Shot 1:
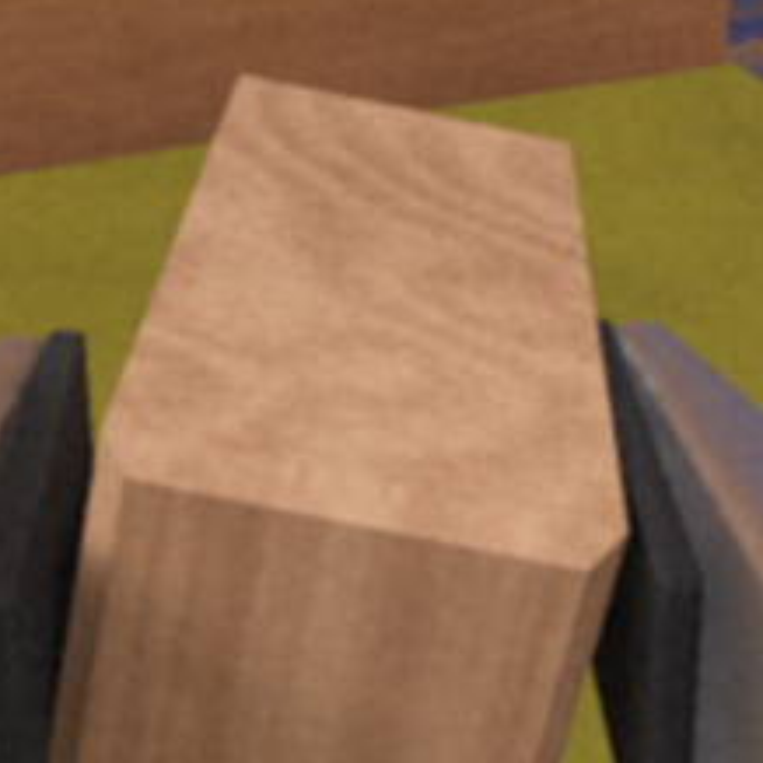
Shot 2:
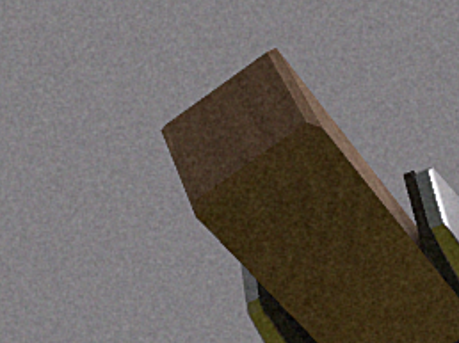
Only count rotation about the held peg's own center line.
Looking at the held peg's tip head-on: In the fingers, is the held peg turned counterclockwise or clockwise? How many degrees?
12.2° counterclockwise

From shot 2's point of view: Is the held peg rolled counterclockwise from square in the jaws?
yes
